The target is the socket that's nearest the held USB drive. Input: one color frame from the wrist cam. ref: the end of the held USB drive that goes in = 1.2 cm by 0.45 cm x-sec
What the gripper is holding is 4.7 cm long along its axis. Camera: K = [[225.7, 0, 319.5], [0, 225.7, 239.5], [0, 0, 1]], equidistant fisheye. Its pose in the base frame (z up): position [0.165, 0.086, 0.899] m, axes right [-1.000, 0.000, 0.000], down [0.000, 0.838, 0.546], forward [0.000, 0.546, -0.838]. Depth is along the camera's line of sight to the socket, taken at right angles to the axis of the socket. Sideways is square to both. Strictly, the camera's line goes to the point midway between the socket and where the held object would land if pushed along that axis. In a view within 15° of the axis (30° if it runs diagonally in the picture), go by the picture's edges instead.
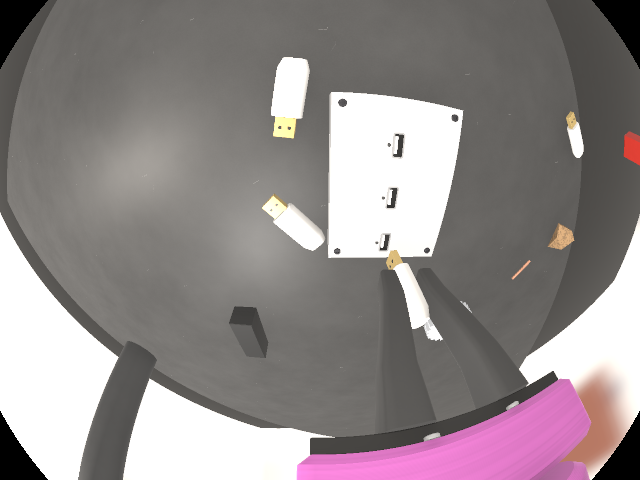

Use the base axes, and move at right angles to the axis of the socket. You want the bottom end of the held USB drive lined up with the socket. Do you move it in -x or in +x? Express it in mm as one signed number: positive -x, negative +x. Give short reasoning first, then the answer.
Move right ≈ -0.5 mm, along [-0.88, -0.47, 0.00]
Move away from the camera ≈ -5.7 mm, along [-0.47, 0.88, 0.00]
x: -0.5 × -0.88 + -5.7 × -0.47 = 3.1 mm
So: -3.1

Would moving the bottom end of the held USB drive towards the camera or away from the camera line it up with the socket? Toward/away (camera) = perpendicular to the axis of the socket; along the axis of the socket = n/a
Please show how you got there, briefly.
Tip at [391, 256], socket at [384, 242]
Gap along the axis ≈ 8.3 mm
Pushed straight in, it lands at [387, 248]
Its miss has a component of 6.9 px away from the camera
Scale that way ≈ 1.22 px/mm
Offset = 6.9 / 1.22 = 5.7 mm
So: towards

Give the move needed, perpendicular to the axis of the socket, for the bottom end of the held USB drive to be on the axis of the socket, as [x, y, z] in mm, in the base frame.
[3.1, -4.8, 0.0]

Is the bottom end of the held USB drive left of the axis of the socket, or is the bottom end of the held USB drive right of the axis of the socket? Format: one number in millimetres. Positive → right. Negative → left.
0.5

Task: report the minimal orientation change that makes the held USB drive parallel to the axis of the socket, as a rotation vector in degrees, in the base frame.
[13, 10, 0]

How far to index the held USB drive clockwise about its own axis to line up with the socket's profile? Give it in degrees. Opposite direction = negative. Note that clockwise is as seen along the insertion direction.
0

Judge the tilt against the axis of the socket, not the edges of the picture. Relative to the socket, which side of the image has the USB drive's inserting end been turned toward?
Left

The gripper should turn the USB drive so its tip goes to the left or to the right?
So the tip goes to the right.

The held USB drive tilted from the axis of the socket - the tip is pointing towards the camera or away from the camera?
towards
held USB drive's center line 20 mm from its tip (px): [403, 282]
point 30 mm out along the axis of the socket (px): [397, 273]
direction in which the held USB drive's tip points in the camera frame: [-0.18, -0.71, 0.68]
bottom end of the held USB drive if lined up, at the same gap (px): [387, 250]
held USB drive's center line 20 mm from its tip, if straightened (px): [399, 278]
